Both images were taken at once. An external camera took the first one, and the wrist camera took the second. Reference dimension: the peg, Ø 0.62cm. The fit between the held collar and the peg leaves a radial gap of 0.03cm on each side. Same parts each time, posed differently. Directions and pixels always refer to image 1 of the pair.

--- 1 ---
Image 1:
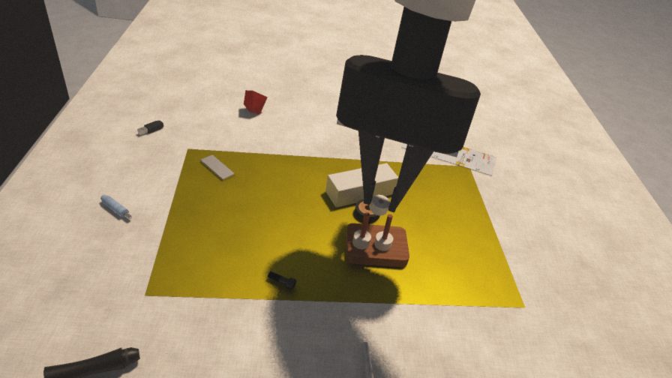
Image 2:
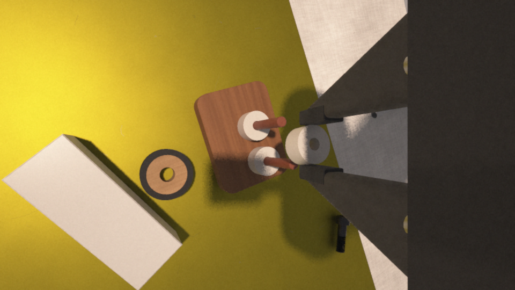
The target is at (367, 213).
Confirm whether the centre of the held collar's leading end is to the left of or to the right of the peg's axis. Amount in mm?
Right, 11 mm
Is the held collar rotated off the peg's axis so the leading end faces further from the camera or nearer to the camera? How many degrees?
Further, 3°
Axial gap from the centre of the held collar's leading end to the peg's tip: 10 mm

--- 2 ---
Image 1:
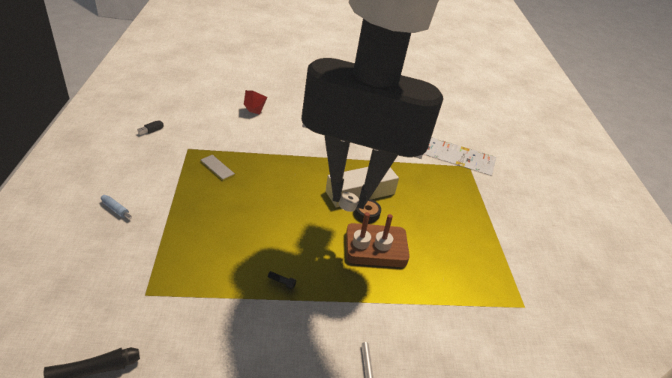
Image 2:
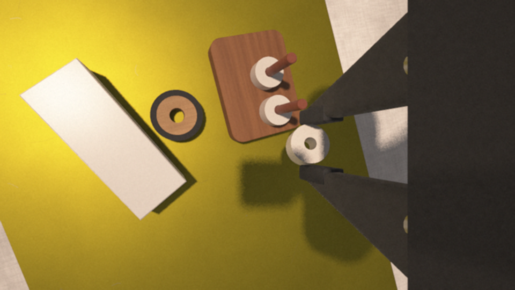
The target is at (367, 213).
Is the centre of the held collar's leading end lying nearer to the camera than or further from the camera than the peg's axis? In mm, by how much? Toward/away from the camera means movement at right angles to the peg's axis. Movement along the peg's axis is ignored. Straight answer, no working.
Further, 3 mm
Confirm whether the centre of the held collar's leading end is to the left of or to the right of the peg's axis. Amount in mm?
Left, 24 mm
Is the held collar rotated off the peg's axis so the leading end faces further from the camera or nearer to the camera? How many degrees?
Nearer, 10°
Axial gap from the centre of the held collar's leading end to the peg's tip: 3 mm
